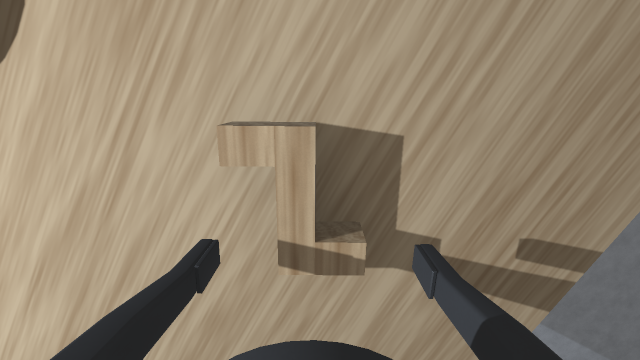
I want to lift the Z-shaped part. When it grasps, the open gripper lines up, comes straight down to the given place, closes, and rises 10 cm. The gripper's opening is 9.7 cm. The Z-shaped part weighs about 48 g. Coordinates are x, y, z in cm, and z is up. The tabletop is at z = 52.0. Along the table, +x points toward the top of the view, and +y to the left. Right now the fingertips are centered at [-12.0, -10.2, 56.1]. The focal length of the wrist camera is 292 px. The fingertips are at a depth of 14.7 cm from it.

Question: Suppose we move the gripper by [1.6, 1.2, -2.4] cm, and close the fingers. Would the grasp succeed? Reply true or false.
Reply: true
